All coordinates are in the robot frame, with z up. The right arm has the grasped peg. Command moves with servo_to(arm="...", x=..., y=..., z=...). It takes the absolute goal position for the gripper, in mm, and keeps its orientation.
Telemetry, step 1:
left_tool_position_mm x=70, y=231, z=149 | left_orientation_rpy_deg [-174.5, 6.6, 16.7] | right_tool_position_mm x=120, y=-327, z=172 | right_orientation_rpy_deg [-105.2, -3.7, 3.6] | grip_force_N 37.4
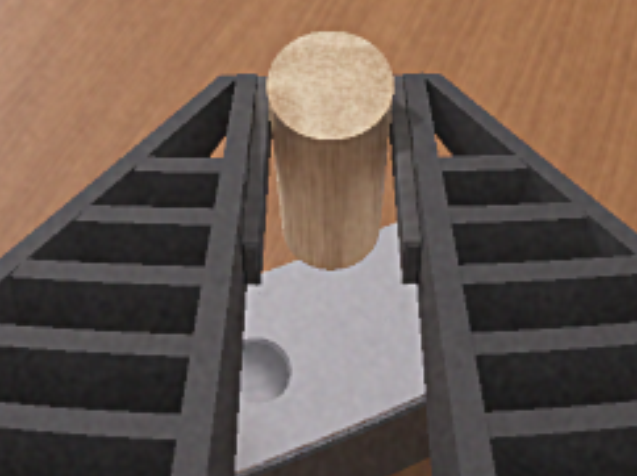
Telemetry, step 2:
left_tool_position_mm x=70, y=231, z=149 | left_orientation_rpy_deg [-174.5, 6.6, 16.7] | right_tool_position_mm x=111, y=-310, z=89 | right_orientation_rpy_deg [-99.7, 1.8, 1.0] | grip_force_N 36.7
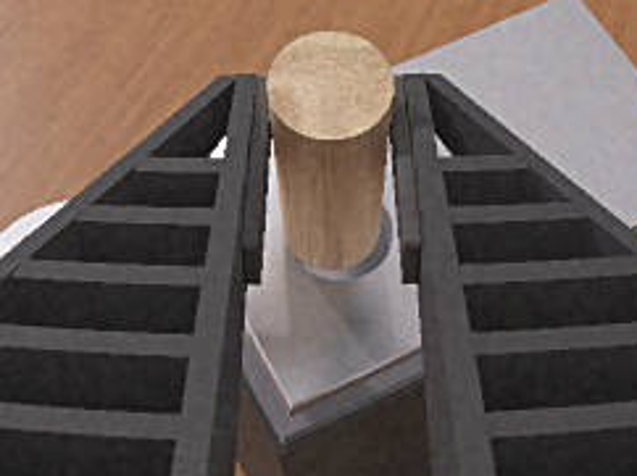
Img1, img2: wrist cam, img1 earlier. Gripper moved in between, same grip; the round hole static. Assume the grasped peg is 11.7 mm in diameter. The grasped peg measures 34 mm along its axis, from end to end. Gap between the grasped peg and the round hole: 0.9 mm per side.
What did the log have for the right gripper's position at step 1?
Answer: x=120, y=-327, z=172
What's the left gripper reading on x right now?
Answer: 70 mm
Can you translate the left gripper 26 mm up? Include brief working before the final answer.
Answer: Now at x=70, y=231, z=149
Move by x=0, y=0, z=26
x: 70 + 0 = 70
y: 231 + 0 = 231
z: 149 + 26 = 175
So: servo_to(arm="left", x=70, y=231, z=175)
